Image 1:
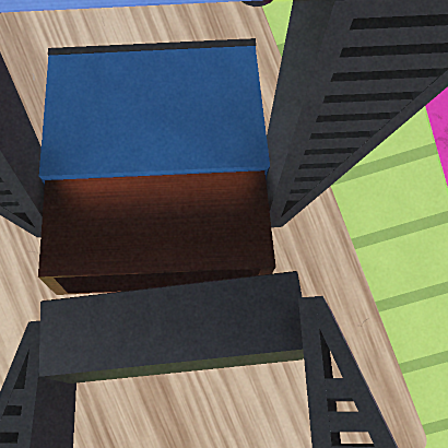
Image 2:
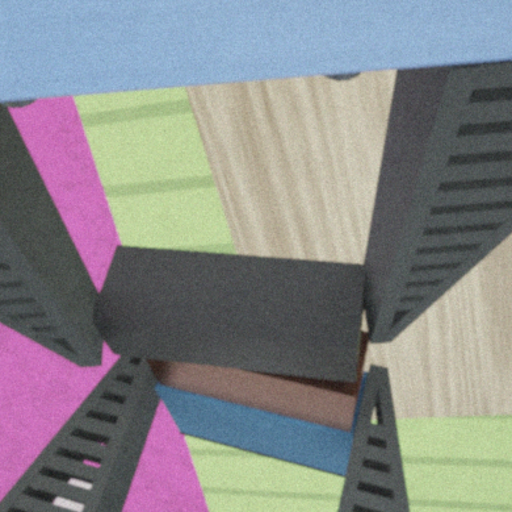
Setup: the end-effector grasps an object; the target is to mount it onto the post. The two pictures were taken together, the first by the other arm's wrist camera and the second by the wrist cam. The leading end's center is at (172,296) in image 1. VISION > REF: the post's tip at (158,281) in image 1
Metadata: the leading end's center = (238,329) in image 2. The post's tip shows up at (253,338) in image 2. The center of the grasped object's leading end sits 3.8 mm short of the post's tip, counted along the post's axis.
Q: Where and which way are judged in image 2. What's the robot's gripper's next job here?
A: Swing the object's tail end 3 deg to the right, pivoting on its leading end. Roll it 6 deg clockwise, as seen from its tail end. Move the object 3.0 mm to the right and 1.3 mm nearer to the camera. Then slide it straight on.
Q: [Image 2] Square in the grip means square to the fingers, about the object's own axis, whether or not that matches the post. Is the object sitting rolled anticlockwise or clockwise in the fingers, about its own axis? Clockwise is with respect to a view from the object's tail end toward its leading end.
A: clockwise
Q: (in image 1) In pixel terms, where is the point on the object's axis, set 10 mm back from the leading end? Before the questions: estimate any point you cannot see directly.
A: (176,338)
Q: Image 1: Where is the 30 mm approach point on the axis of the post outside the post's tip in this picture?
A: (161,412)
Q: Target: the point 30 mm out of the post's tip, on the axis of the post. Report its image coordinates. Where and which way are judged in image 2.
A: (240,271)
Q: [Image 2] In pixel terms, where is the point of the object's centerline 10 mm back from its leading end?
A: (232,308)
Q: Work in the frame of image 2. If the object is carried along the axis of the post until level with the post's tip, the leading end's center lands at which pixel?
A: (240,336)
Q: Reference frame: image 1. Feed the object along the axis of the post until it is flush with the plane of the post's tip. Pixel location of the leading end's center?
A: (172,281)
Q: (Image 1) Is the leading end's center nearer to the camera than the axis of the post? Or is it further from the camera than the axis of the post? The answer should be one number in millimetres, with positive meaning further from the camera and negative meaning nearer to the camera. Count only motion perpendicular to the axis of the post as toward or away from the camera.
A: -0.4
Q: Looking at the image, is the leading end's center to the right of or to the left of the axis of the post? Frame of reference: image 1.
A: right
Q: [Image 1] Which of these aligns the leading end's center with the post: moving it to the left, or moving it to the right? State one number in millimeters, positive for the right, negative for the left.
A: -3.3
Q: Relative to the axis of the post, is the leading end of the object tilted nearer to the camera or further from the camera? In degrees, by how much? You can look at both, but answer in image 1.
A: 0 deg
